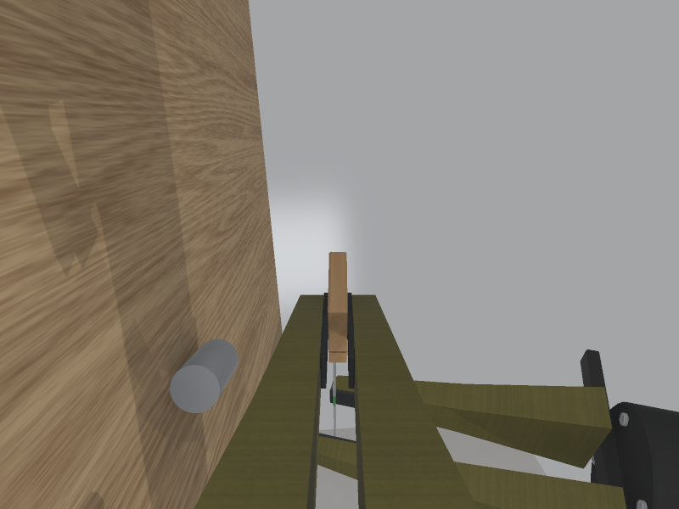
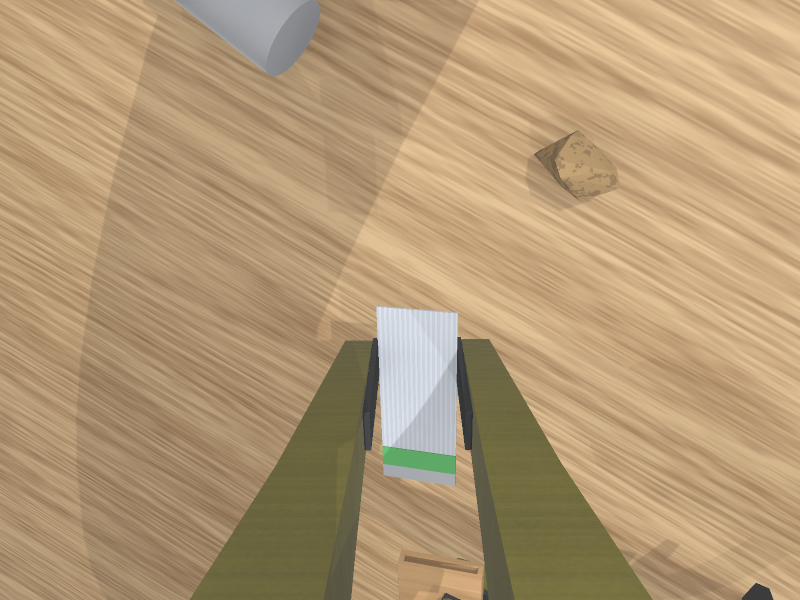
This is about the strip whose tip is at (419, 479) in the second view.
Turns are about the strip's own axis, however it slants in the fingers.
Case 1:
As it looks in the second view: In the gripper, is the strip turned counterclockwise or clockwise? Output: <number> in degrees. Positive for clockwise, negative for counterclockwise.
13
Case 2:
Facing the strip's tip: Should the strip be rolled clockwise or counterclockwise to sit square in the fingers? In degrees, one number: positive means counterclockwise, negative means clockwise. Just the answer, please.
-13
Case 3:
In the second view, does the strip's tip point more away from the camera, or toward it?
Away
